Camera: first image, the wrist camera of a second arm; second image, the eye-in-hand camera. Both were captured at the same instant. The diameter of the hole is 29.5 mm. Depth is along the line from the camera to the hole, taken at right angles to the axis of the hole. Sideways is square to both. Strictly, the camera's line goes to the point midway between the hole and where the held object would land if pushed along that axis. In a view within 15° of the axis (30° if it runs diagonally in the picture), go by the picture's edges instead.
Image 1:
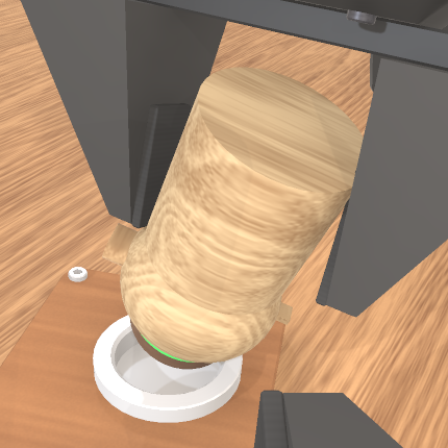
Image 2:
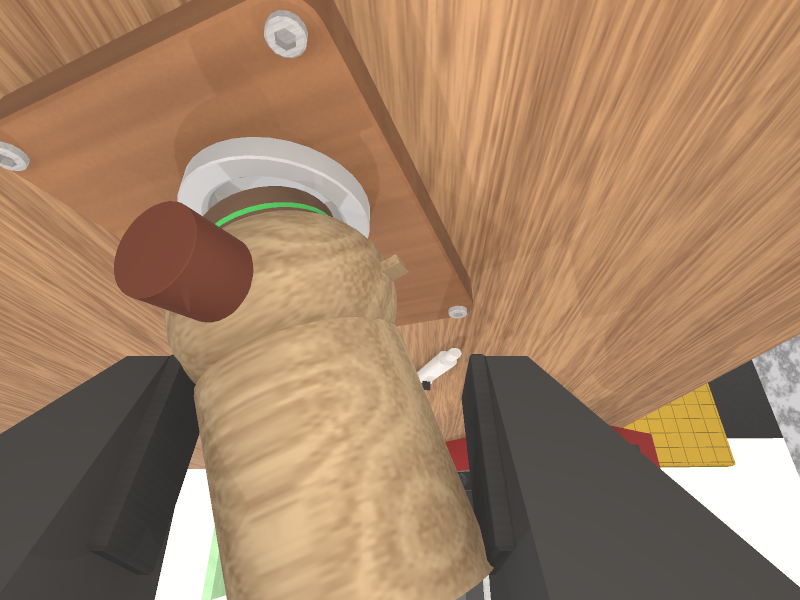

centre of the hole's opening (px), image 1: (168, 353)
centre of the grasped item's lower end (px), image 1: (178, 327)
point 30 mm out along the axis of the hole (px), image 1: (170, 263)
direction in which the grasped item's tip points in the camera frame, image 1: [-0.32, 0.58, 0.75]
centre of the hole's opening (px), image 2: (277, 226)
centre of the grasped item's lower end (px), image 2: (266, 233)
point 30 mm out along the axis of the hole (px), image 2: (256, 353)
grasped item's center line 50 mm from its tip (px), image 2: (336, 477)
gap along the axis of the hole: 6 mm
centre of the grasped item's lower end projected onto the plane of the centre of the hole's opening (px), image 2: (270, 212)
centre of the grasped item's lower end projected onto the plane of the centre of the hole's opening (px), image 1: (178, 342)
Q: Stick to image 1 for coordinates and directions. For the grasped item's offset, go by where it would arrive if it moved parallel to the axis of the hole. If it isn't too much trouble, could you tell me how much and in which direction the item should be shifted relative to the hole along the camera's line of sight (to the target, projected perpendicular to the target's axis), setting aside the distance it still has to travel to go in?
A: 4 mm toward the camera
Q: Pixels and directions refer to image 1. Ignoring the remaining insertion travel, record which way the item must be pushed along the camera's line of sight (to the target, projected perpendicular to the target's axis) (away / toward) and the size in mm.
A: Toward, 4 mm
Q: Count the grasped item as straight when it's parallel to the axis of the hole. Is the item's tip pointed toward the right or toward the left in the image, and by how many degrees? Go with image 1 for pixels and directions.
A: Toward the left, 16°
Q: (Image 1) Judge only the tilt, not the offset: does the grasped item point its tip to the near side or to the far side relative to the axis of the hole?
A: far side
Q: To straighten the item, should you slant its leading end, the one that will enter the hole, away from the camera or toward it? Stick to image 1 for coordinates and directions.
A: toward
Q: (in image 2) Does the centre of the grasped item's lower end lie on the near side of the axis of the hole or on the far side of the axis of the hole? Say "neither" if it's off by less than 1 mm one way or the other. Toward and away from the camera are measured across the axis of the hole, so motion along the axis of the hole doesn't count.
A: near side
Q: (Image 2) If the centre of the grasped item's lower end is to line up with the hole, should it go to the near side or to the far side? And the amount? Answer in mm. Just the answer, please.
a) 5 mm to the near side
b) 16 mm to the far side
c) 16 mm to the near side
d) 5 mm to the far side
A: d
